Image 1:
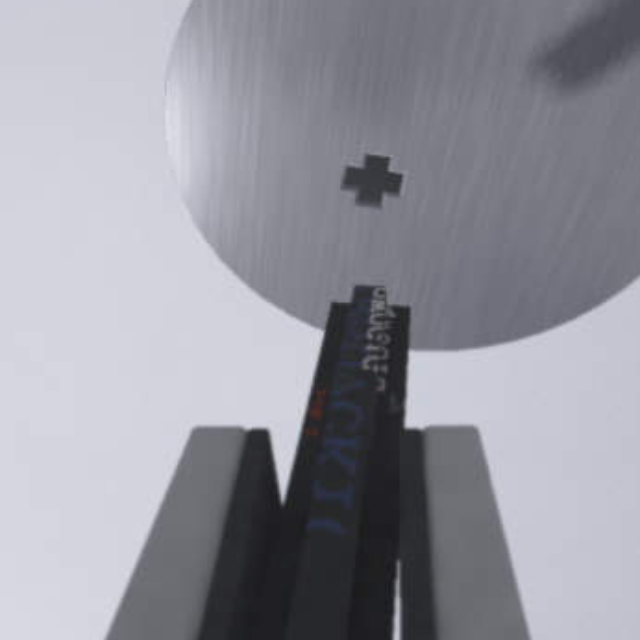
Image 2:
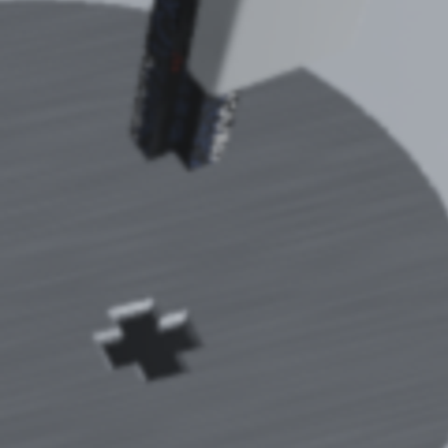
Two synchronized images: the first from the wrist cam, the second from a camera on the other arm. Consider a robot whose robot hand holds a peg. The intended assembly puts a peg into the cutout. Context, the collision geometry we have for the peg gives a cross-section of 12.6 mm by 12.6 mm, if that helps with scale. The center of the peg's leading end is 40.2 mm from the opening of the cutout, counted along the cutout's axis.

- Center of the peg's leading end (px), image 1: (371, 315)
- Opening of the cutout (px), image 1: (373, 181)
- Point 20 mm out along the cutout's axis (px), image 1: (372, 236)
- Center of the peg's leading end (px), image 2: (180, 131)
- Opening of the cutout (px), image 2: (148, 340)
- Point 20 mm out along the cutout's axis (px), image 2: (163, 243)
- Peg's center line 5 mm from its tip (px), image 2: (185, 104)
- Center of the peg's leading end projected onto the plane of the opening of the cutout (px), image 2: (148, 340)
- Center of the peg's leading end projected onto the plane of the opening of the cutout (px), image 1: (374, 181)
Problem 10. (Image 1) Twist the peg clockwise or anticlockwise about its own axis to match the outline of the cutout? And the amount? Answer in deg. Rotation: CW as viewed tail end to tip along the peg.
9.9° clockwise
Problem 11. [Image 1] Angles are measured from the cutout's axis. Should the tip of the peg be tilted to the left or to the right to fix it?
The tip should be tilted to the left.
